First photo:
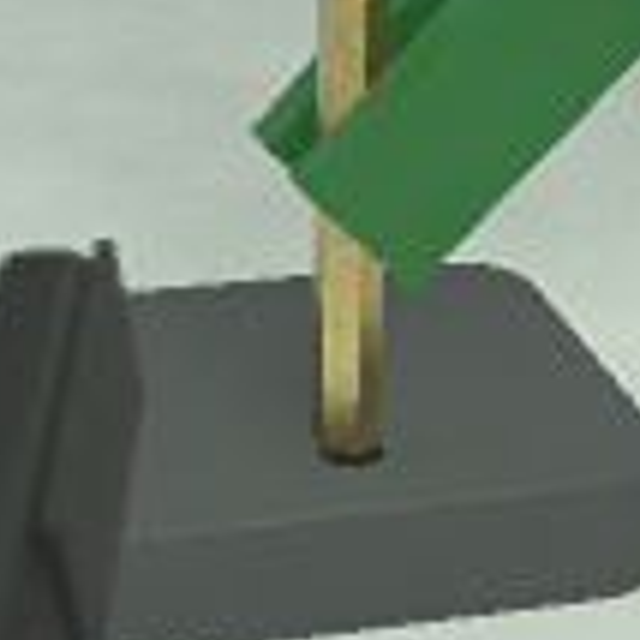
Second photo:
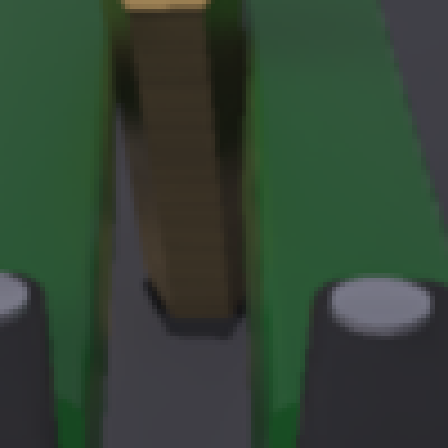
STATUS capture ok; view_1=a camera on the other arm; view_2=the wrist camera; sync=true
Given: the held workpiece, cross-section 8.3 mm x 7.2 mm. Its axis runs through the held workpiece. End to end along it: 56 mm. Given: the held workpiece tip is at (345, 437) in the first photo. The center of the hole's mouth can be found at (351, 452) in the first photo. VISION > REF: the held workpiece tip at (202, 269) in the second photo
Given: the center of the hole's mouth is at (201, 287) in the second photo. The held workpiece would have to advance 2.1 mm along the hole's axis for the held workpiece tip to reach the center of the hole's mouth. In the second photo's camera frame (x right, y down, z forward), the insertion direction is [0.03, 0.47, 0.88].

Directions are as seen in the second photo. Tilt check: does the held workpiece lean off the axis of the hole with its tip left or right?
right
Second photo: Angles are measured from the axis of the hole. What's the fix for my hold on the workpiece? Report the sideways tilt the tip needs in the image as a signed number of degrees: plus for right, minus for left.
-3°
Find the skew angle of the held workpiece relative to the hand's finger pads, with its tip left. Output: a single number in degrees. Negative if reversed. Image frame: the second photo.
-3
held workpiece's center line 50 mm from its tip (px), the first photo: (353, 39)
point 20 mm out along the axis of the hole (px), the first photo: (353, 299)
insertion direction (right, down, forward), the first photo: [-0.02, 0.88, 0.47]
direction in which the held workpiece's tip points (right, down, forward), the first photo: [-0.03, 0.86, 0.51]
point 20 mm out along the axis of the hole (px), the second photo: (204, 197)
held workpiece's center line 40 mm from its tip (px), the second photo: (178, 59)
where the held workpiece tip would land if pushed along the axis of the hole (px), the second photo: (201, 278)
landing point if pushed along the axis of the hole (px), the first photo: (345, 453)
